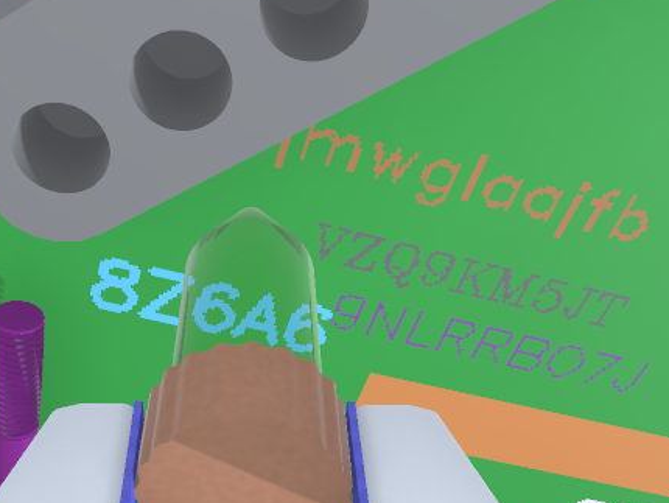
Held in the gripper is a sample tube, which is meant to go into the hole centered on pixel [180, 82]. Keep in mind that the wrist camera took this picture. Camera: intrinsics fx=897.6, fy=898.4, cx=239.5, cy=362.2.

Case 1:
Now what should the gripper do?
Shift the sample tube 9.8 mm left and 2.2 mm closer to the camera. Then guide it straight in.

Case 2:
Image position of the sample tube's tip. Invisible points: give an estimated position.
(251, 220)

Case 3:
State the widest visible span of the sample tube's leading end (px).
29 px

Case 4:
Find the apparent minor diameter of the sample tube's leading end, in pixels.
26 px

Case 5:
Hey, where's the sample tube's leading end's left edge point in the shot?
(236, 218)

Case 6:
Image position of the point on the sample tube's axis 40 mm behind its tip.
(243, 480)

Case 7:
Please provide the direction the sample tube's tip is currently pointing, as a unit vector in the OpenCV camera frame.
[0.02, -0.62, 0.79]

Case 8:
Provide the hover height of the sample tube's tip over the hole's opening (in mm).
30.8 mm

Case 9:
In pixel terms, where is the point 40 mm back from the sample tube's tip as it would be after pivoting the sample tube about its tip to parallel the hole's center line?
(250, 489)

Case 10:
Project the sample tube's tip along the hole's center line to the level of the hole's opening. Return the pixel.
(251, 104)
